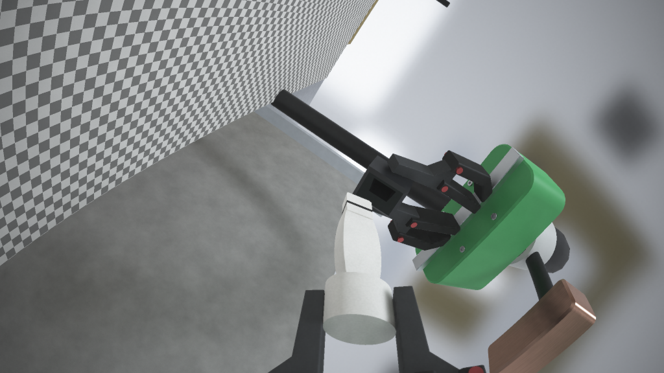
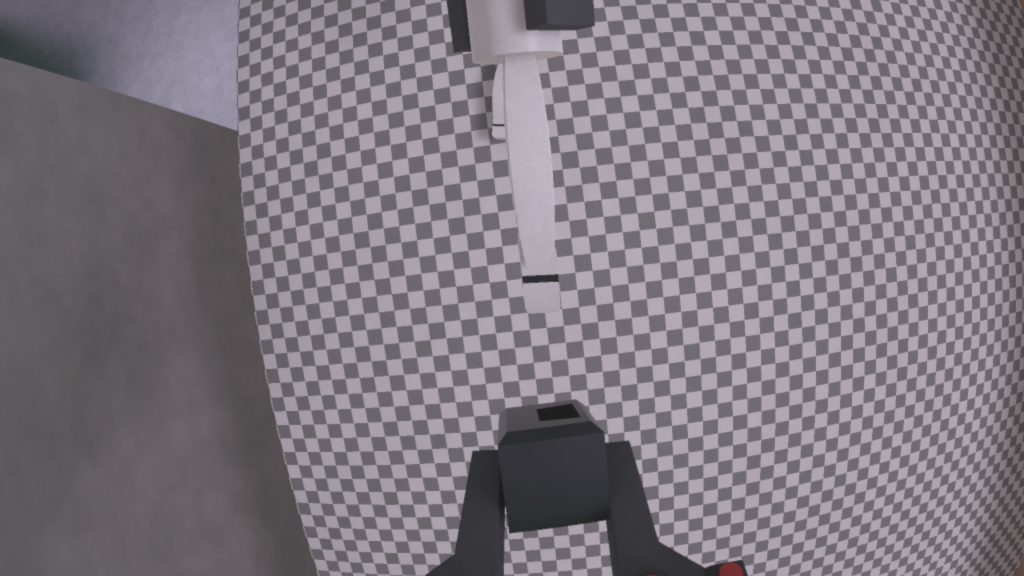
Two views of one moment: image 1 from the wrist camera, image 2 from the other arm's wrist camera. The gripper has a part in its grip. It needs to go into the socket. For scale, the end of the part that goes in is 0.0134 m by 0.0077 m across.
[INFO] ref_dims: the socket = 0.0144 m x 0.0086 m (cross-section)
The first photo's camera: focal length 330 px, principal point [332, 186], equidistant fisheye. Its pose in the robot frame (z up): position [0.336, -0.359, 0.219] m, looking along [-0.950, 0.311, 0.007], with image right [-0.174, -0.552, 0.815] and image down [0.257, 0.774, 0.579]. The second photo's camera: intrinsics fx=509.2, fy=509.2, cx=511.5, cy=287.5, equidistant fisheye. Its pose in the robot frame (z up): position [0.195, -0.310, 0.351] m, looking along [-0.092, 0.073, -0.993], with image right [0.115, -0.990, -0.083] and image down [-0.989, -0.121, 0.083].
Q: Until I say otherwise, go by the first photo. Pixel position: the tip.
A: [355, 201]
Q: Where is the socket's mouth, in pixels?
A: [381, 190]
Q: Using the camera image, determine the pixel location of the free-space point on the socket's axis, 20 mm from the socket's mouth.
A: [371, 206]
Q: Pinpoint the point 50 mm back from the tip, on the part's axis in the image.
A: [358, 279]
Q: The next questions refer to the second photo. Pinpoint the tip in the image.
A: [540, 303]
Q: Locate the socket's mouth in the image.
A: [557, 412]
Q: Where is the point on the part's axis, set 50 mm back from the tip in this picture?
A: [520, 82]
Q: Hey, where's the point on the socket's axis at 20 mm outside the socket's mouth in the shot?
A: [546, 322]
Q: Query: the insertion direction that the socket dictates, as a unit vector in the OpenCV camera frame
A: [0.12, 0.99, -0.02]
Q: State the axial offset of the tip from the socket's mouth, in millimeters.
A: 24.1 mm
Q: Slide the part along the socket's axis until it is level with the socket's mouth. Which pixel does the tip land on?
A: [552, 405]
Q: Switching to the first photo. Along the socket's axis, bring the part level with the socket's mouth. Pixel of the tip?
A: [369, 183]
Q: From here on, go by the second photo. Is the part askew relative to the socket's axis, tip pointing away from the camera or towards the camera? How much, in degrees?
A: away, 21.9°
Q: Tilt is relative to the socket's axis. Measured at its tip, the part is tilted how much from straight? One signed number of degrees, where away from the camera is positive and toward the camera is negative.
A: +21.9°
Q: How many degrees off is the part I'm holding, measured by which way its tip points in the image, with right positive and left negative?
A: -1.8°
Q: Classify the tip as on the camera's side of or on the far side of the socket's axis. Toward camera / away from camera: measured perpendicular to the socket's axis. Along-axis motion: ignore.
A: far side
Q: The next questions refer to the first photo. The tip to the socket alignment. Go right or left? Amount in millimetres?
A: right, 7.3 mm
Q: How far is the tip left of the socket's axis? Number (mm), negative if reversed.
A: 7.3
